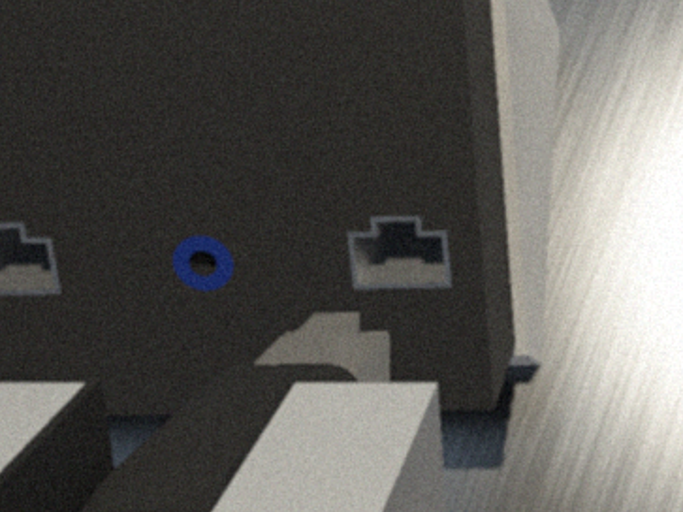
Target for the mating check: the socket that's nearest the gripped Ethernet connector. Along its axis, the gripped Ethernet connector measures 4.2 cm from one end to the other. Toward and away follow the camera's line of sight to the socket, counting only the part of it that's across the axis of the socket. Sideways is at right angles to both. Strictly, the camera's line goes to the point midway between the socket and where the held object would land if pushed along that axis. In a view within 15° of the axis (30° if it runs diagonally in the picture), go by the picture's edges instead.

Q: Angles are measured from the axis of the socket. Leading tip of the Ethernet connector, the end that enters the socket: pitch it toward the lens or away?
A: Toward the lens
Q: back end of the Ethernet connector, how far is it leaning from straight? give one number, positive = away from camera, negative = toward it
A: -10°
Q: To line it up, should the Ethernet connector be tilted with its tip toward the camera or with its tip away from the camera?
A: Tilt it 10° with its tip toward the camera.
